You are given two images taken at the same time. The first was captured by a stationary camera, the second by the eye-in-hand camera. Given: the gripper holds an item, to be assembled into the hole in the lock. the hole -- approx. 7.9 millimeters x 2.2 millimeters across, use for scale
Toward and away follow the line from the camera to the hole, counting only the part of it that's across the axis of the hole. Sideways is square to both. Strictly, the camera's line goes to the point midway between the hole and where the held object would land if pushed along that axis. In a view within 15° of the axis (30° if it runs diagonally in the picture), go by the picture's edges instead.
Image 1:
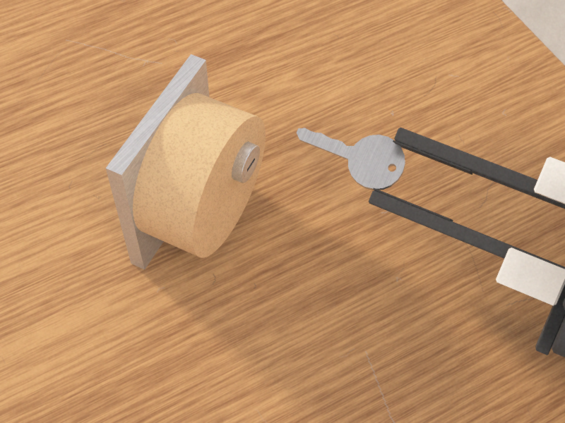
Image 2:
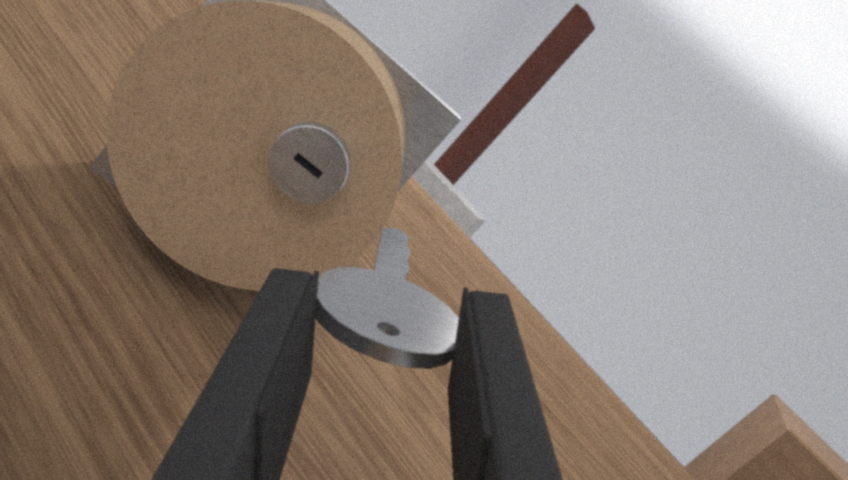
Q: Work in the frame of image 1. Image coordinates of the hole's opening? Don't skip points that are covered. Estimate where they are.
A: (250, 164)
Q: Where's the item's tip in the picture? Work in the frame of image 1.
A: (297, 131)
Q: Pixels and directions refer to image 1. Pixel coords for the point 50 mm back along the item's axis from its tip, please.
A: (390, 168)
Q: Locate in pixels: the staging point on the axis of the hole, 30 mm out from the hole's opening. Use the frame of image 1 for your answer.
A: (306, 187)
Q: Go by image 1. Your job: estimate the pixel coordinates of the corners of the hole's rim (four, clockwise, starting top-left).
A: (254, 157), (254, 160), (247, 171), (247, 169)
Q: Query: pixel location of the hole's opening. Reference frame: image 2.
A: (308, 165)
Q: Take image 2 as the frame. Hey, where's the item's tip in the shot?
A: (397, 233)
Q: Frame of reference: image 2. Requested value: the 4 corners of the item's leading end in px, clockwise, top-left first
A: (394, 227), (403, 231), (400, 238), (391, 235)
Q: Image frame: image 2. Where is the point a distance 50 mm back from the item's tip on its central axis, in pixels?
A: (385, 334)
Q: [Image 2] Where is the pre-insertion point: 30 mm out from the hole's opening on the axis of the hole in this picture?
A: (283, 199)
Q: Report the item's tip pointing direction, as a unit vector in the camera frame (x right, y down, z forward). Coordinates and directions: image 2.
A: [0.00, -0.34, 0.94]
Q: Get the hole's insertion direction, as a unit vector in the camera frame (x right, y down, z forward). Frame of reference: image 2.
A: [0.00, -0.34, 0.94]
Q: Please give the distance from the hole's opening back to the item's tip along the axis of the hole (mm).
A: 12.7 mm
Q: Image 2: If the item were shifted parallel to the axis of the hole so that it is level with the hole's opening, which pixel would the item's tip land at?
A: (399, 216)
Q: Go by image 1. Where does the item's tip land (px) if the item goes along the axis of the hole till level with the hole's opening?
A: (274, 122)
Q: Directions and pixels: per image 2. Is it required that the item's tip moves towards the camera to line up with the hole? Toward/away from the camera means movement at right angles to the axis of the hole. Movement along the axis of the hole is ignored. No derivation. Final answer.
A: yes
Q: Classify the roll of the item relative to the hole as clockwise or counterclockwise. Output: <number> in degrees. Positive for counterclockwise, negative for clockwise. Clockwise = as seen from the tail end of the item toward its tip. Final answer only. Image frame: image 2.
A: 20
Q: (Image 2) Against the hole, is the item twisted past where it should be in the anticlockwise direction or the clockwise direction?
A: anticlockwise
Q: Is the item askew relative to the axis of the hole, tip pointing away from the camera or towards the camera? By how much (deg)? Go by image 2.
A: 0°
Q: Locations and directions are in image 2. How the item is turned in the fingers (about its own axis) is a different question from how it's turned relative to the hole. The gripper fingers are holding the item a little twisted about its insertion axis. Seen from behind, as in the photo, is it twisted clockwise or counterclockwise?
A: Clockwise
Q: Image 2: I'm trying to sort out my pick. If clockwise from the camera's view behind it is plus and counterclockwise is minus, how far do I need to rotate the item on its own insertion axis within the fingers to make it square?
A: -14°
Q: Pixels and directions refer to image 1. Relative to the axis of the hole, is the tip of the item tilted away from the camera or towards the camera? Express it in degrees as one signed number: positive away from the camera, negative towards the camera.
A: 0
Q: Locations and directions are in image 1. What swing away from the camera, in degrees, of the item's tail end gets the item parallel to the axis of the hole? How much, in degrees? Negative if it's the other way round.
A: 0
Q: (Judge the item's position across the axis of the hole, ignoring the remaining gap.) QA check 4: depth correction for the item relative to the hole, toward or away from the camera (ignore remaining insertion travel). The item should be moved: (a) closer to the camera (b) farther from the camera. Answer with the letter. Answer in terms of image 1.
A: a
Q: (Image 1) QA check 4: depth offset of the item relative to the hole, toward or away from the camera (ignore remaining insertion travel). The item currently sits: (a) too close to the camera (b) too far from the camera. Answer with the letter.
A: b
